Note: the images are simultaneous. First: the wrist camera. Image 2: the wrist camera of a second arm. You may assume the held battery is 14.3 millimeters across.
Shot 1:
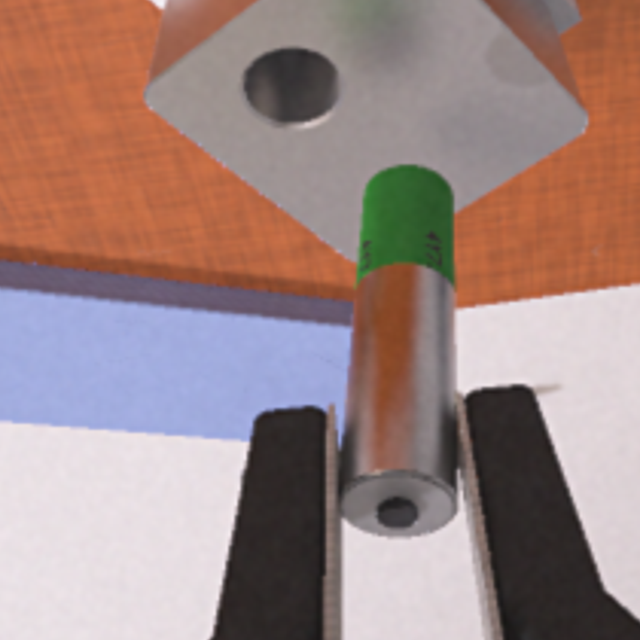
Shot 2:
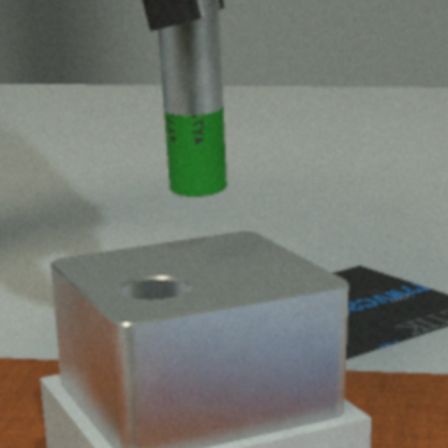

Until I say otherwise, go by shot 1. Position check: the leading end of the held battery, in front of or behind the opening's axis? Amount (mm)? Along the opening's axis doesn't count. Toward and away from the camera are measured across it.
Behind, 6.7 mm
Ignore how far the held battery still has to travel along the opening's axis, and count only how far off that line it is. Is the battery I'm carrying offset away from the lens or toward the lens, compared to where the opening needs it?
It's offset away from the lens.
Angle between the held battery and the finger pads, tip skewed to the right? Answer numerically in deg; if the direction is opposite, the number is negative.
6.1
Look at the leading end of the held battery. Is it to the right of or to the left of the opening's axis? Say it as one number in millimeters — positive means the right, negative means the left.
18.2
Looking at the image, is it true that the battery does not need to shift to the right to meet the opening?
Yes
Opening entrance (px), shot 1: (293, 89)
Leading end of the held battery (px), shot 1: (408, 196)
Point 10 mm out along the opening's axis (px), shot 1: (291, 128)
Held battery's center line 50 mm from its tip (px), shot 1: (397, 507)
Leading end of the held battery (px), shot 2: (198, 188)
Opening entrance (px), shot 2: (154, 287)
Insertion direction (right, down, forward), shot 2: [0.03, 0.90, 0.43]
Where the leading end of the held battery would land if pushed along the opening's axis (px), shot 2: (200, 266)
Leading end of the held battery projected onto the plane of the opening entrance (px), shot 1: (399, 114)
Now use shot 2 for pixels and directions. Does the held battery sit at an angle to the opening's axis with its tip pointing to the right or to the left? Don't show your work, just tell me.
Right
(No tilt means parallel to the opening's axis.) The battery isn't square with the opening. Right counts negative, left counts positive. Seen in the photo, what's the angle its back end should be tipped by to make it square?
-1.9°
